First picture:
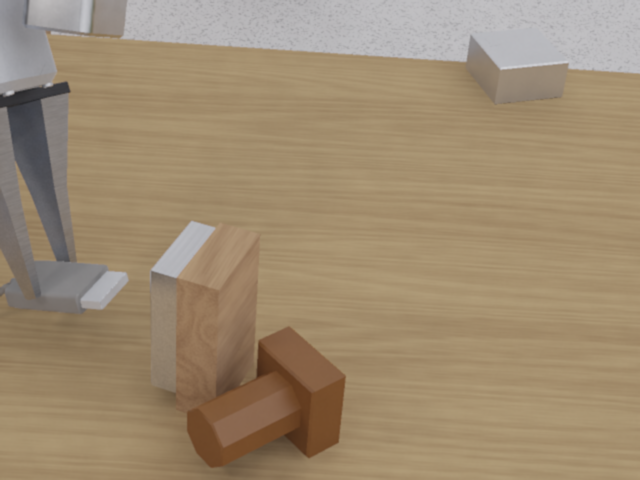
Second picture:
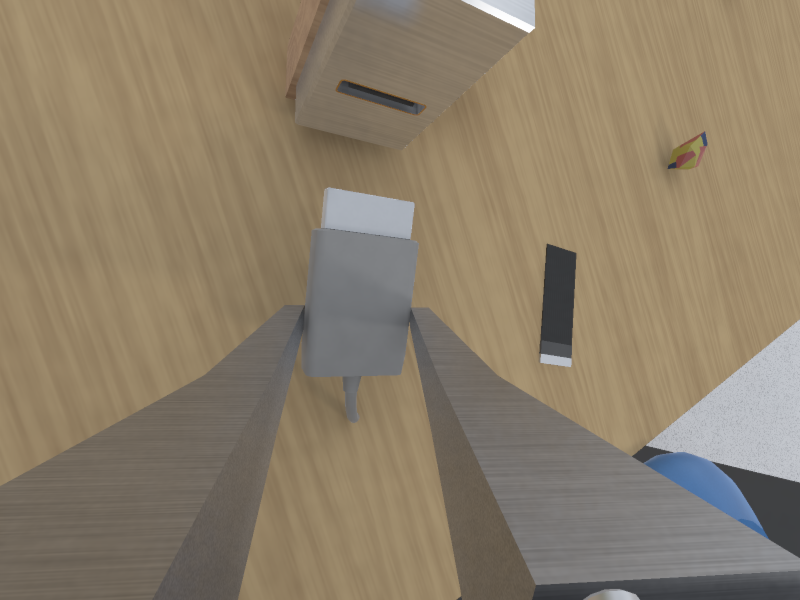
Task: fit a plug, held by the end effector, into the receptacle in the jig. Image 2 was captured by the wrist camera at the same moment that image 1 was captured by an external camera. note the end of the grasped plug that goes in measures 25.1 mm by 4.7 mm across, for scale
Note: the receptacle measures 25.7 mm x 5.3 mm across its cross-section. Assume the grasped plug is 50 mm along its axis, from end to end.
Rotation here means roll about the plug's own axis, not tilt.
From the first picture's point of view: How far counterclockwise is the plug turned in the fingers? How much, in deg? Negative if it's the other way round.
18
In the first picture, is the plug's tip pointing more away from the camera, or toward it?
Toward
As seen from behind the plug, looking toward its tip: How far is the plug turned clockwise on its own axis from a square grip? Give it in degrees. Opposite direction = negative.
18
